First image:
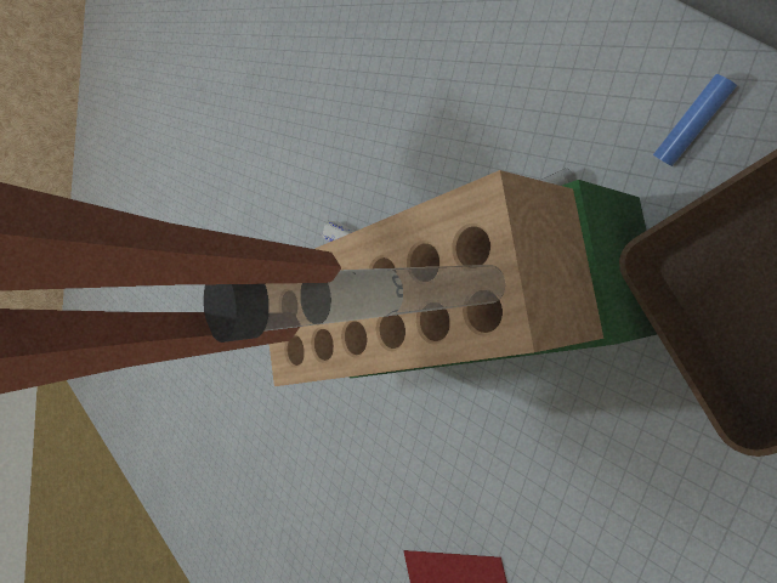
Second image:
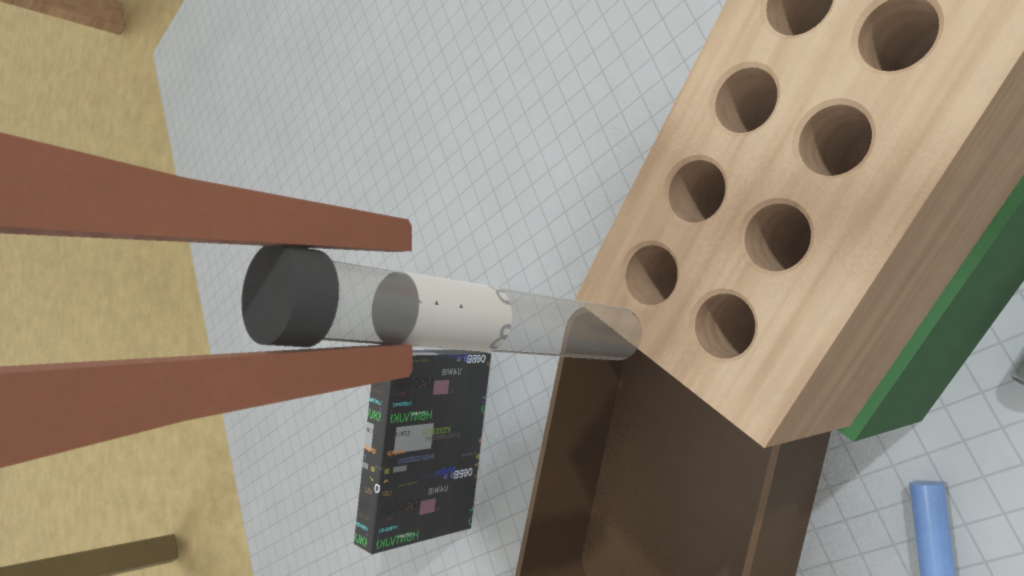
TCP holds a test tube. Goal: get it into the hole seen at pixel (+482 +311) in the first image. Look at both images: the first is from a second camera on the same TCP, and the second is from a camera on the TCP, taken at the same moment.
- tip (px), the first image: (490, 283)
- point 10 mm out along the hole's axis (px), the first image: (466, 312)
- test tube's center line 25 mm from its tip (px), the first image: (441, 287)
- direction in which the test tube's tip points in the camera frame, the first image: [0.74, -0.06, 0.68]
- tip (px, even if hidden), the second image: (620, 333)
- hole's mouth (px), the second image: (648, 274)
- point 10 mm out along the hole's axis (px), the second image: (627, 272)
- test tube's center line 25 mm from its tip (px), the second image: (558, 326)
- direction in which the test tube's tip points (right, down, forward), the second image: [0.67, 0.11, 0.74]
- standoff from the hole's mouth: 11.8 mm
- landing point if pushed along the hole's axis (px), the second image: (646, 334)
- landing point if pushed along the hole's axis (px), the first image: (509, 283)
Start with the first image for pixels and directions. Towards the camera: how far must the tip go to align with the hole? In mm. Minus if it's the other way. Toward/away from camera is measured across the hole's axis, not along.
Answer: -12.2
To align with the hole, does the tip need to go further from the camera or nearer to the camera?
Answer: further
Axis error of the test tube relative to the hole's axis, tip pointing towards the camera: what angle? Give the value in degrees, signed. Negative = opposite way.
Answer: 3
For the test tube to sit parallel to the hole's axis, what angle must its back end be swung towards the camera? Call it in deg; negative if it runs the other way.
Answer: 3
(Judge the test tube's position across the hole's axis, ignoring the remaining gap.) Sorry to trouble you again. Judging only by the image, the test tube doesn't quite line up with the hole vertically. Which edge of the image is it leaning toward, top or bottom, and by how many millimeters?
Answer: Top, 9.7 mm
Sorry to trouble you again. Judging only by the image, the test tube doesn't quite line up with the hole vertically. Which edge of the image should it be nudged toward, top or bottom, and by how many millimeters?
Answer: Bottom, 9.7 mm
